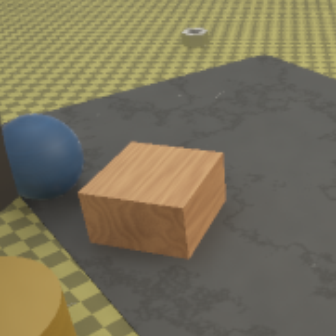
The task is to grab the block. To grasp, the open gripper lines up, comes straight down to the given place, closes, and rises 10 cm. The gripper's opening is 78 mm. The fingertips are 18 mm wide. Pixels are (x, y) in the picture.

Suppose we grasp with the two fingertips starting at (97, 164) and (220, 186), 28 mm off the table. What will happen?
It's held firmly, and lifts cleanly.
